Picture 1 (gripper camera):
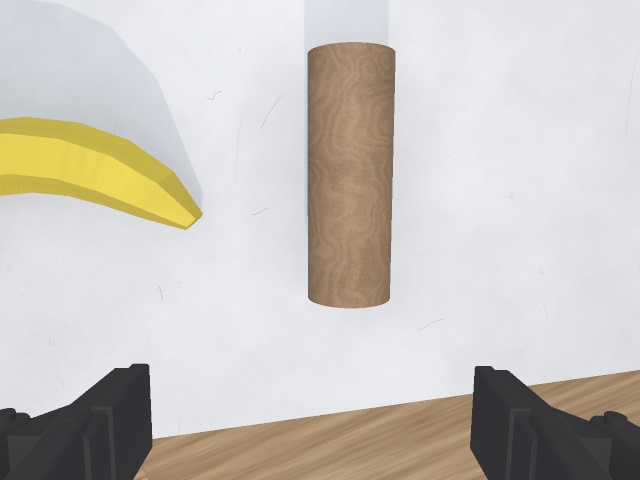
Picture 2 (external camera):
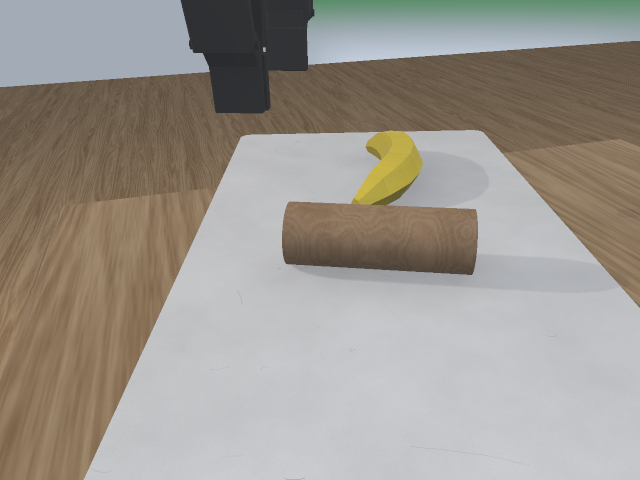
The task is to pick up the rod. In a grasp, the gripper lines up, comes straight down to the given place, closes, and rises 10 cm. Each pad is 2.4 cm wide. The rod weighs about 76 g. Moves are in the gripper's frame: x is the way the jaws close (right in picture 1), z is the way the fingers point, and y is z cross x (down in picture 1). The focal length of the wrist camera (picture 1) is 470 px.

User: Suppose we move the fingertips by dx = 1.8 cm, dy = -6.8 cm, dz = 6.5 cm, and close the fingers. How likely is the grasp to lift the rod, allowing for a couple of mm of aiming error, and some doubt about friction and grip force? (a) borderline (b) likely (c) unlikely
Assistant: c
